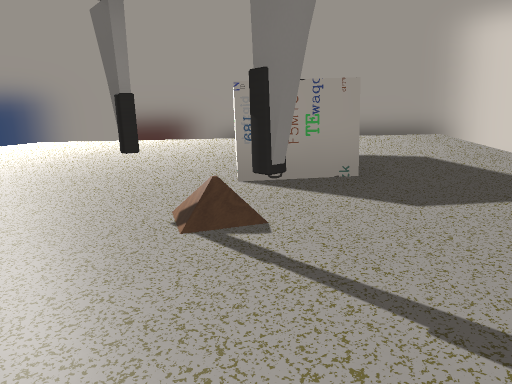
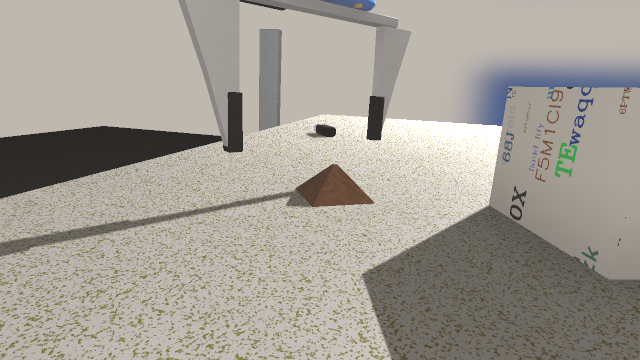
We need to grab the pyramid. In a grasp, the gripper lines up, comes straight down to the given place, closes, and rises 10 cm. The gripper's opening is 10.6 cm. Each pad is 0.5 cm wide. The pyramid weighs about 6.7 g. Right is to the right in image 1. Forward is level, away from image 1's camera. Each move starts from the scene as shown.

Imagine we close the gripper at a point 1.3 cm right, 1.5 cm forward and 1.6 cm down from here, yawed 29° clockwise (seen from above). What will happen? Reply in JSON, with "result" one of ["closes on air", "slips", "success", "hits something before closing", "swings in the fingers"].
{"result": "slips"}

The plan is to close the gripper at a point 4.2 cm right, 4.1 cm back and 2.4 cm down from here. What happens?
A finger hits the pyramid on the way in.
